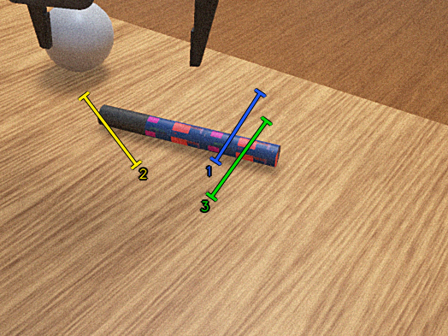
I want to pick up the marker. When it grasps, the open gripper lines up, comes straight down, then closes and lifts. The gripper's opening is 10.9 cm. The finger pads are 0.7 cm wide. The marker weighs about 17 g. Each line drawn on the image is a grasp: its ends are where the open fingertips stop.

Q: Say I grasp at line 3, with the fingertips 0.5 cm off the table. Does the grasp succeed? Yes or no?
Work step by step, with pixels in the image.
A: Open fingertips: (211, 196) and (266, 121)
Way in: clear.
The fingers overlap it by 1.1 cm from their tips.
Width at the pads: 1.5 cm
Once gripped, the pads press on it head-on.
Weight: about 17 g
Center of mass: (185, 134), 4.6 cm horizontally from the middle of where it's gripped
The pads can hold that.
Answer: Yes
